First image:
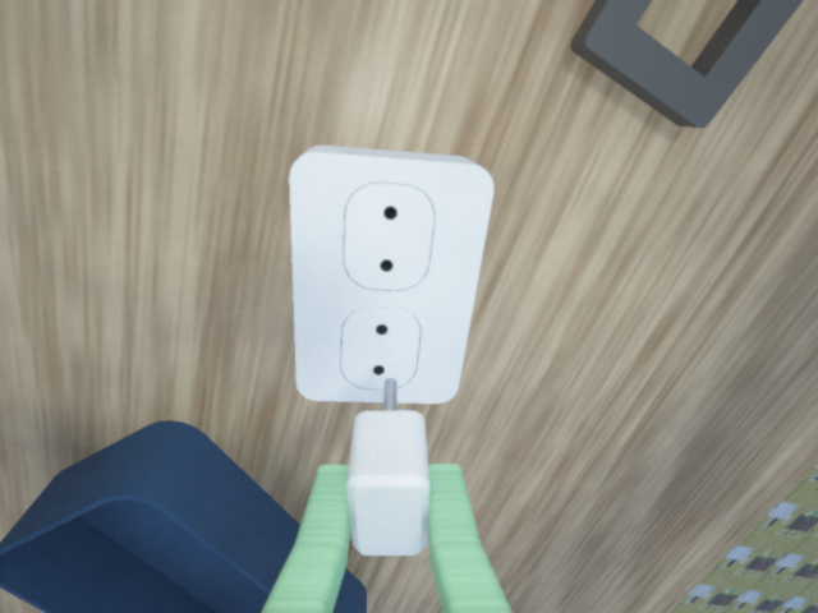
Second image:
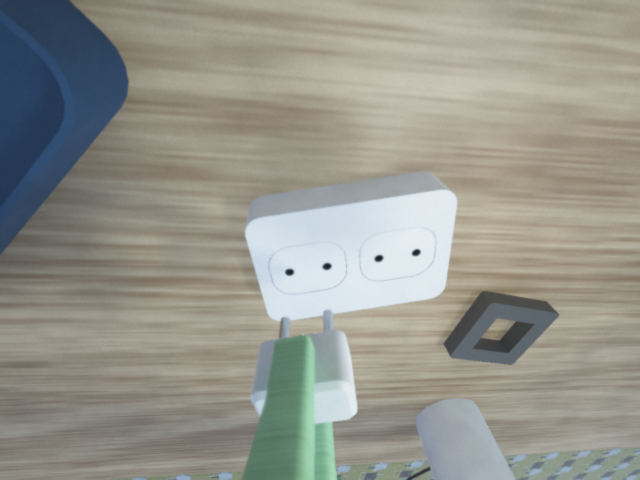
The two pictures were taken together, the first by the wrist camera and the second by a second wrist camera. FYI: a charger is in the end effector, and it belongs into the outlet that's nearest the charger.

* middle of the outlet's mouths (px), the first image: (380, 350)
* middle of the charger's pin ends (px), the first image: (391, 403)
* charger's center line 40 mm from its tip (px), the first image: (389, 511)
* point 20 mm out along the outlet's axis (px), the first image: (381, 380)
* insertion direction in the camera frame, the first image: [-0.06, -0.45, 0.89]
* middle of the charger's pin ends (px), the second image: (306, 315)
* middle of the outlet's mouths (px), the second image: (308, 269)
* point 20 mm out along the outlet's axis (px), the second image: (311, 296)
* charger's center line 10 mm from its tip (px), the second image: (306, 333)
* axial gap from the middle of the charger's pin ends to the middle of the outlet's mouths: 28 mm
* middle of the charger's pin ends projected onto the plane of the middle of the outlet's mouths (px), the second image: (302, 275)
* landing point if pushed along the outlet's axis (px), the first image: (387, 358)
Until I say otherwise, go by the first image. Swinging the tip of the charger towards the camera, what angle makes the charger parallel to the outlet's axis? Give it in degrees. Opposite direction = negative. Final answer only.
-4
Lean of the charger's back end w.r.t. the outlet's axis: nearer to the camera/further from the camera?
further
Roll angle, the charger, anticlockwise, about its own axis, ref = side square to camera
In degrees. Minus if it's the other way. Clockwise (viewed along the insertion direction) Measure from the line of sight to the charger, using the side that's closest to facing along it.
2
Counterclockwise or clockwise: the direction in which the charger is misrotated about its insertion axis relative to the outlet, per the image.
counterclockwise
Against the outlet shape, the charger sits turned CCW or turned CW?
CCW
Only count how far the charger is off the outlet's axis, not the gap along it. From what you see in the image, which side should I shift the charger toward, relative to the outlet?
The left
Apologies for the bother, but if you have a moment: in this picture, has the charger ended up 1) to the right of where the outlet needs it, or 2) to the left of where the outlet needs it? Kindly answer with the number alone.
1
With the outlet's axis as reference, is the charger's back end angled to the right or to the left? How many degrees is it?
left, 4°
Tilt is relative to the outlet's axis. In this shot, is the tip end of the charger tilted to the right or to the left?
It's tilted to the right.
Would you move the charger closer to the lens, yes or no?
Yes
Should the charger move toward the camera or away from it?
toward
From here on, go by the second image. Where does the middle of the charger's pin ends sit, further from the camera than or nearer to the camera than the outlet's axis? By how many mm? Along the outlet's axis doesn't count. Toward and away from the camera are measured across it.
further, 3 mm
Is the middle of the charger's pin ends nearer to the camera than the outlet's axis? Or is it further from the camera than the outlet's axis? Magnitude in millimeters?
further, 3 mm
